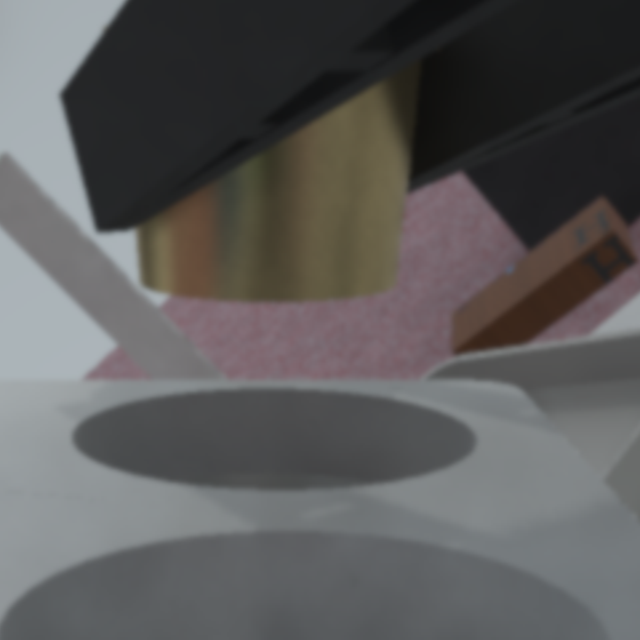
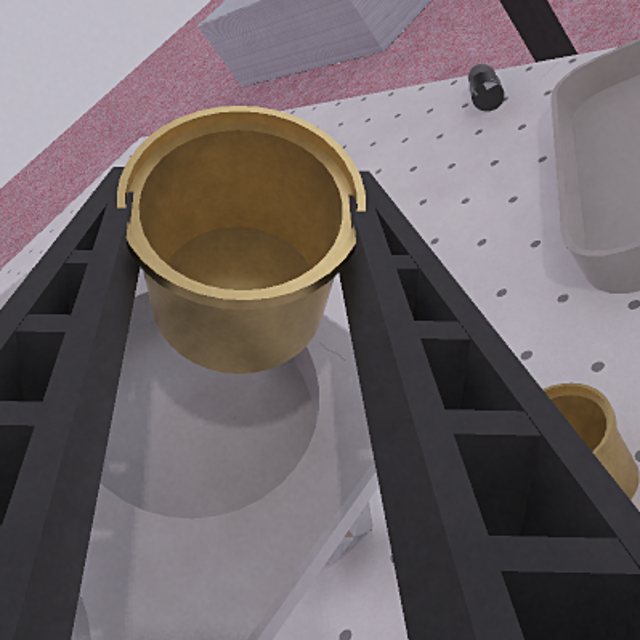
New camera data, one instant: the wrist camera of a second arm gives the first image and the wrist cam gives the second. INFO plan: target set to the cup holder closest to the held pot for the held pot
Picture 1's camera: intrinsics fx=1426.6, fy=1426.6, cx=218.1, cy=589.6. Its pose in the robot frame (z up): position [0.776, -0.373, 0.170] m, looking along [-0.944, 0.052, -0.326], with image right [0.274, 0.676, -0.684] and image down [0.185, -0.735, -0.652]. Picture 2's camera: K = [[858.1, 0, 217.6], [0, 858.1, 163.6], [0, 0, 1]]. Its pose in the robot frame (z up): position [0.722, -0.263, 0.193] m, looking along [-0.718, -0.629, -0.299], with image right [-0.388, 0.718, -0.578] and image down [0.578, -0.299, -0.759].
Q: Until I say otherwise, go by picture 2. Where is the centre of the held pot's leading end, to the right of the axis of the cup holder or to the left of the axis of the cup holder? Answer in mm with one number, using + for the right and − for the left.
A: 6.4
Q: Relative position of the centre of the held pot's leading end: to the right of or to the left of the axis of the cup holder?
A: right
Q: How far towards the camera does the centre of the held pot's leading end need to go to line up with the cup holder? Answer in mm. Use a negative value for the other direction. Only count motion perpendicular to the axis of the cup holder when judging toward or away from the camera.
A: 8.2
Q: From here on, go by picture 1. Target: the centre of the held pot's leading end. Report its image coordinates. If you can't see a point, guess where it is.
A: [267, 281]
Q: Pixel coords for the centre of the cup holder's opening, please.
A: [273, 432]
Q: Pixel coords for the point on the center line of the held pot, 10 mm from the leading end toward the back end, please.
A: [268, 170]
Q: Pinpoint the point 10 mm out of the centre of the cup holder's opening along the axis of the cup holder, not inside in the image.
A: [274, 320]
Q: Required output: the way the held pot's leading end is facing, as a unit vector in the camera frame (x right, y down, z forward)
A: [0.00, 0.94, 0.35]
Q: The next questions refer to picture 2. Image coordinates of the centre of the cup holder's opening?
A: [193, 389]
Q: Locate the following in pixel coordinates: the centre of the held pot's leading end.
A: [237, 294]
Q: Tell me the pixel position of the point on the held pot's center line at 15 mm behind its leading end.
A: [239, 229]
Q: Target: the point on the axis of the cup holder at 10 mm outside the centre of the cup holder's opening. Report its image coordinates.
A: [191, 354]
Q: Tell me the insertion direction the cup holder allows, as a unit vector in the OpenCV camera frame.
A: [0.00, 0.66, 0.75]
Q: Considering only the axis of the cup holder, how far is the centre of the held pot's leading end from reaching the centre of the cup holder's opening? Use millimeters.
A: 11.8 mm
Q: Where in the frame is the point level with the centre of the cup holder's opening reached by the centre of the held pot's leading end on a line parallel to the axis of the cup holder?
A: [236, 337]
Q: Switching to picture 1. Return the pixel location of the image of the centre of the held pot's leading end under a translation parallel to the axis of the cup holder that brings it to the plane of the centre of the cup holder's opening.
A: [265, 405]
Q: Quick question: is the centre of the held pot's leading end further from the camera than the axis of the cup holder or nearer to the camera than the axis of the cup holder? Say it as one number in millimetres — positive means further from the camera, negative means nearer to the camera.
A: 10.4
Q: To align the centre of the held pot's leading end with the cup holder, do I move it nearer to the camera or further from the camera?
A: nearer
